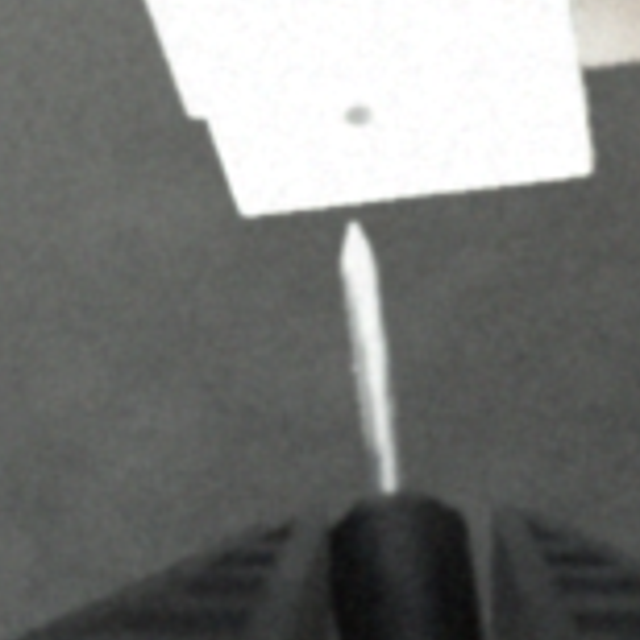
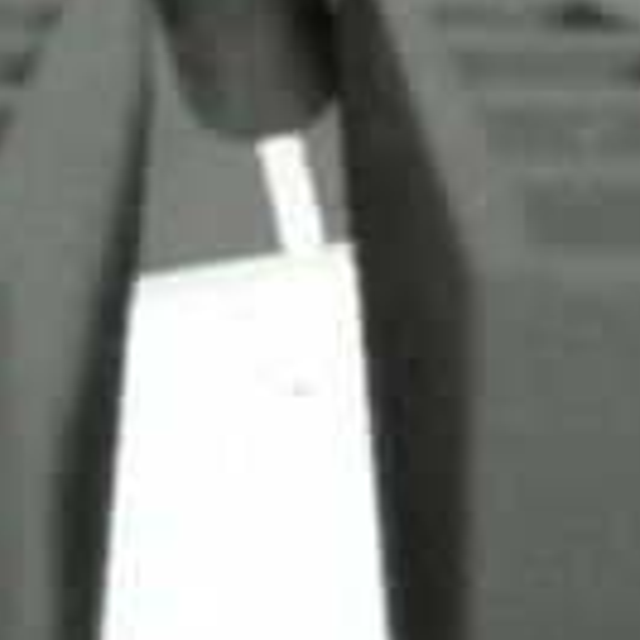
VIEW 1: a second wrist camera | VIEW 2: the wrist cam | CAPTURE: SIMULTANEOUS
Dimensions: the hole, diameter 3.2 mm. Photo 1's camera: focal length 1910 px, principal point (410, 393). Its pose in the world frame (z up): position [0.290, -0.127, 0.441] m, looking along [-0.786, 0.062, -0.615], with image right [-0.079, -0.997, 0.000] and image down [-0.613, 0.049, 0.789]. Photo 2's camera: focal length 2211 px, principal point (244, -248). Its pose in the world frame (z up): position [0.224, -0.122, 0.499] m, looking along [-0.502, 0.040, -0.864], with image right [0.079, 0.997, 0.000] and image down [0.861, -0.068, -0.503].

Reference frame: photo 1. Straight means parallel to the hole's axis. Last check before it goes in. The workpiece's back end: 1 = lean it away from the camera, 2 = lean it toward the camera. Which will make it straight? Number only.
2

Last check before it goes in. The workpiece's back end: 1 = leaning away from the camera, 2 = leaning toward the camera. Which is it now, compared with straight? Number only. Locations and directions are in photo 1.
1
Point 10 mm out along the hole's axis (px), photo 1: (357, 205)

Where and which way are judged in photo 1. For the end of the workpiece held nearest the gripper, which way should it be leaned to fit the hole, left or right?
left

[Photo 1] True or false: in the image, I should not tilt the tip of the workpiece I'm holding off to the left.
True
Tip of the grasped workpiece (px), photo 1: (352, 223)
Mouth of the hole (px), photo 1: (359, 116)

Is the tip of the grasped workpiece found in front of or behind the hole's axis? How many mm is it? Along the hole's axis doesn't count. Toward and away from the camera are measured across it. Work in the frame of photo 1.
Behind, 10 mm

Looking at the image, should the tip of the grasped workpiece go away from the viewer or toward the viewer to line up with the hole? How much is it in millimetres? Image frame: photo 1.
Toward, 10 mm
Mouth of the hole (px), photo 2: (299, 403)
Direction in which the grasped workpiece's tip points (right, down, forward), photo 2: [0.13, 0.63, 0.76]
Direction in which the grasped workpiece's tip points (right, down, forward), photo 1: [-0.13, -0.87, 0.47]
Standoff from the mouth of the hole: 2 mm
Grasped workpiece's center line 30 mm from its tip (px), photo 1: (397, 542)
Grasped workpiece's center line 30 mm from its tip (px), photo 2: (260, 64)
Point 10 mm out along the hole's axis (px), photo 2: (302, 369)
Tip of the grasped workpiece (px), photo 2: (308, 264)
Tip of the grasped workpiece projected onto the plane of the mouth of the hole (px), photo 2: (307, 273)
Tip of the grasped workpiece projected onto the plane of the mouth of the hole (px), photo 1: (353, 202)
